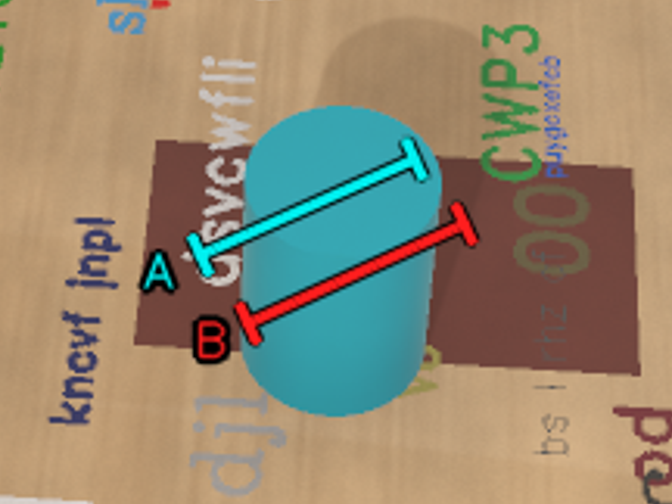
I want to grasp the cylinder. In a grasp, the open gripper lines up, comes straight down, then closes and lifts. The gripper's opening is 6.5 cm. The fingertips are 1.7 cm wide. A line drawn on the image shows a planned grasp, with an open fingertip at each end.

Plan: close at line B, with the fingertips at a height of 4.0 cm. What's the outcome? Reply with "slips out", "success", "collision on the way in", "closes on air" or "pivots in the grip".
success
